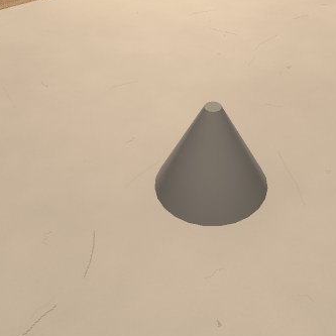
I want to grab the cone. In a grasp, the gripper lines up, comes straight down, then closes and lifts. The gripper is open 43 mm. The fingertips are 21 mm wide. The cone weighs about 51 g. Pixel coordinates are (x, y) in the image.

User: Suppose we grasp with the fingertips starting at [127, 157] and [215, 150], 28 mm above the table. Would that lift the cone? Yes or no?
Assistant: No
